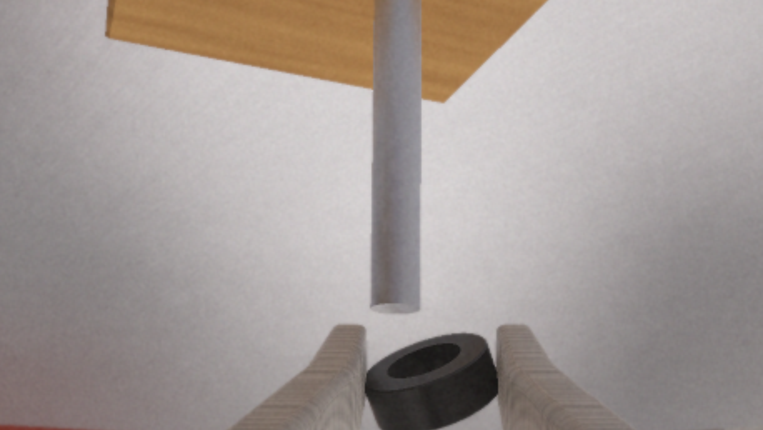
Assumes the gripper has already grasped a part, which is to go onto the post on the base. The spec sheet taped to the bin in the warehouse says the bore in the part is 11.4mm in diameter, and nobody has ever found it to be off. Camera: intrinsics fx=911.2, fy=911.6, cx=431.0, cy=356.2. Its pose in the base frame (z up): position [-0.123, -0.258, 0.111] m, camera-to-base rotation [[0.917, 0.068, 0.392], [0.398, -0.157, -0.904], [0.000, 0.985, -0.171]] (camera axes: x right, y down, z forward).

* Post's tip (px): x=395, y=309
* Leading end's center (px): x=423, y=360
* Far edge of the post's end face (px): x=395, y=314
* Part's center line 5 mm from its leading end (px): x=434, y=390
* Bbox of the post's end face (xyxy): [370, 303, 420, 314]
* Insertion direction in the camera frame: [0.00, -0.99, 0.17]
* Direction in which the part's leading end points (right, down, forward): [-0.31, -0.89, -0.32]
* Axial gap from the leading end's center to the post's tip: 7.5 mm
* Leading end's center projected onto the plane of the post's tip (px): x=423, y=310
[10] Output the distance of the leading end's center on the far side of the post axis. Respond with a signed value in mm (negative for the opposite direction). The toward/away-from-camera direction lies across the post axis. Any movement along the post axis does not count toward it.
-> 1.0
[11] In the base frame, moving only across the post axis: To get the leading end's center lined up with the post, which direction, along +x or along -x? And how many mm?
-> -x, 4.2 mm
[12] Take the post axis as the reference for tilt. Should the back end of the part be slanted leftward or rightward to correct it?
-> It should be slanted leftward.
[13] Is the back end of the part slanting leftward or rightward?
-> It slants rightward.
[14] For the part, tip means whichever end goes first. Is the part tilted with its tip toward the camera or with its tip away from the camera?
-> It's tilted 29° with its tip toward the camera.
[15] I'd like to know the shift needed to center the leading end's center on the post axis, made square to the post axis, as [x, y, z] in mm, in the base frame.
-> [-4.2, -0.7, 0.0]
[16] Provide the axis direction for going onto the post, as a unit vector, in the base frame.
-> [0.00, 0.00, -1.00]
